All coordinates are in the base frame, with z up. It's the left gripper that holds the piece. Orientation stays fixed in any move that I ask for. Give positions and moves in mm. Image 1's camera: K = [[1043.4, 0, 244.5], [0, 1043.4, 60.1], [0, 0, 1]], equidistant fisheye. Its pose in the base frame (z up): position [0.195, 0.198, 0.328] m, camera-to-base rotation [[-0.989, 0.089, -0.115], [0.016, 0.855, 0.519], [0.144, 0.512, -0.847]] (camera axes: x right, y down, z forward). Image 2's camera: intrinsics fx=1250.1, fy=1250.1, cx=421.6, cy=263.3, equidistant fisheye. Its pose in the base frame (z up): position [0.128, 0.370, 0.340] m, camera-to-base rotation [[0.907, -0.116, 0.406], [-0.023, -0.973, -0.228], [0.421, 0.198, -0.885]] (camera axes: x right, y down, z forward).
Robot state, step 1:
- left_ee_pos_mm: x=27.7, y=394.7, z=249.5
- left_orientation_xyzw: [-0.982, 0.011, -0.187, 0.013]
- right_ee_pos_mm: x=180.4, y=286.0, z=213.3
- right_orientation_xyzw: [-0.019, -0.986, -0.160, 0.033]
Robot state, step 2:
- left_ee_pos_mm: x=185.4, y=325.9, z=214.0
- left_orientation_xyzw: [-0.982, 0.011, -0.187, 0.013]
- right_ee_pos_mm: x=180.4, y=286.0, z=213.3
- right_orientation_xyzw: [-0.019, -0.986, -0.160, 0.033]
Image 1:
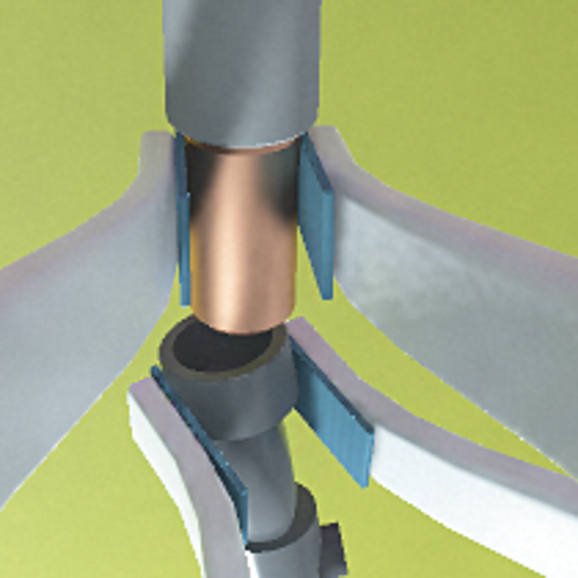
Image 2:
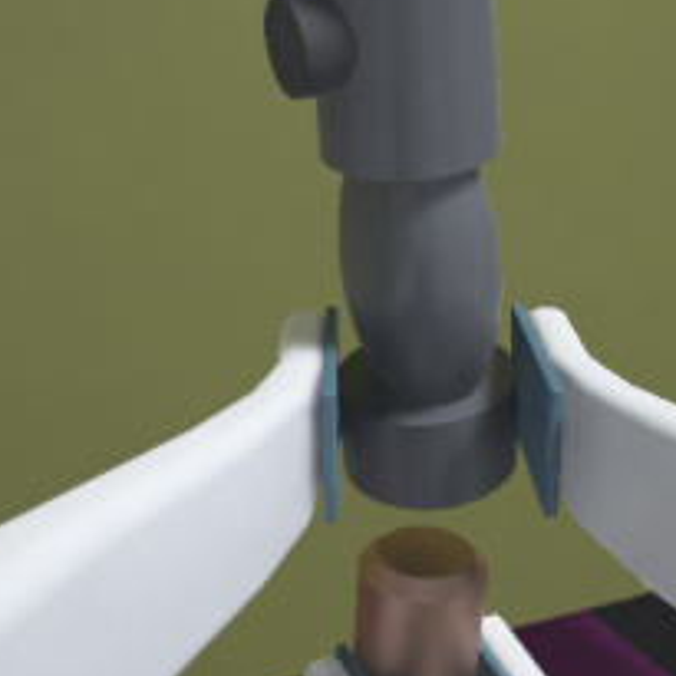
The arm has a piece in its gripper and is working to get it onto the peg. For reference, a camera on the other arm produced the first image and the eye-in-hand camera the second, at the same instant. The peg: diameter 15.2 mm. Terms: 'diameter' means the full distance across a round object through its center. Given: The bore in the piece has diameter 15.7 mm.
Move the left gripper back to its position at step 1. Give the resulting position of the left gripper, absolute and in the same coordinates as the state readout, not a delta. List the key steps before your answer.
Now at x=185.4, y=325.9, z=214.0
Move by x=-157.7, y=68.8, z=35.5
x: 185.4 - 157.7 = 27.7
y: 325.9 + 68.8 = 394.7
z: 214.0 + 35.5 = 249.5
=> x=27.7, y=394.7, z=249.5
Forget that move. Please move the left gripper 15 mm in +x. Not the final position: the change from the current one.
x=15.0, y=0.0, z=0.0
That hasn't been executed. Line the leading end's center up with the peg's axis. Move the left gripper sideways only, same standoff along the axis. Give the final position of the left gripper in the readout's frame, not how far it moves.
x=183.0, y=325.1, z=219.3
